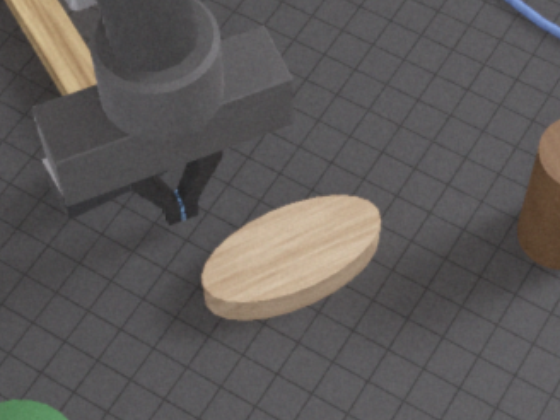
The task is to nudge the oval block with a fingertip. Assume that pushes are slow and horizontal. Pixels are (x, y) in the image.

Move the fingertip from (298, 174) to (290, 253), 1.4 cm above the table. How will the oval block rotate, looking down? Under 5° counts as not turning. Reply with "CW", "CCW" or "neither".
neither
